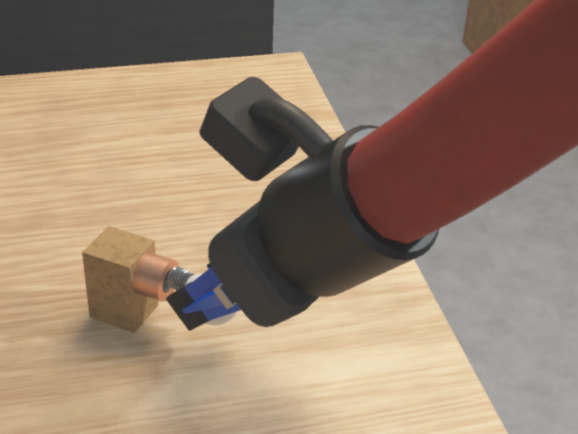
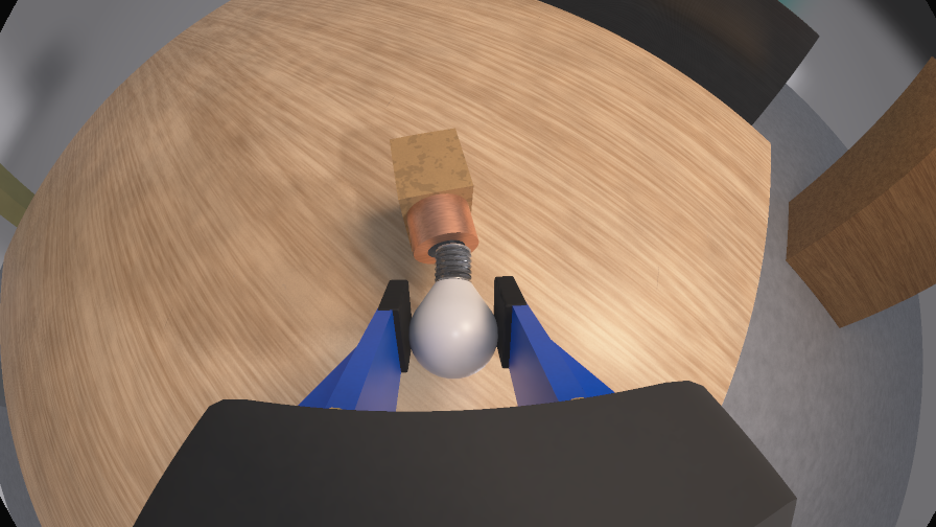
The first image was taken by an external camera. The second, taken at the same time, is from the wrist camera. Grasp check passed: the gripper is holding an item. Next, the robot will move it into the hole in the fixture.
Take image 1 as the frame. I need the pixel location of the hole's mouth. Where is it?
(168, 280)
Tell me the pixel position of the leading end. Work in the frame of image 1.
(173, 276)
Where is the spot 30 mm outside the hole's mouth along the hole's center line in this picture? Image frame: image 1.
(213, 295)
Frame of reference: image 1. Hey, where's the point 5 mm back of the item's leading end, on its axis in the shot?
(180, 279)
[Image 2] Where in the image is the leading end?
(453, 250)
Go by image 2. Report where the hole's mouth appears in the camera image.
(446, 249)
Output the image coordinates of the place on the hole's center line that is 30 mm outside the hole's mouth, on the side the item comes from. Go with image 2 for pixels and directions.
(464, 322)
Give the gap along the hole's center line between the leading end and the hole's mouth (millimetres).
2.4
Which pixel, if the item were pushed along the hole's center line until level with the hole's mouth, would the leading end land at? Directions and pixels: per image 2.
(451, 245)
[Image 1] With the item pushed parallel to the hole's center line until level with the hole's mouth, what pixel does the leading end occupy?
(170, 275)
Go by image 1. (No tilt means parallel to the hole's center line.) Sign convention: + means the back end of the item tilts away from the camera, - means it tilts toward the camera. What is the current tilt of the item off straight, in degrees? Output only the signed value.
-9
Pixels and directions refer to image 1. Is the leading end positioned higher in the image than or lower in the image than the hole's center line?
Higher
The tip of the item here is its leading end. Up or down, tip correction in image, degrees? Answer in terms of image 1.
Down 9°
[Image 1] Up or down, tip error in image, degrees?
Up 9°
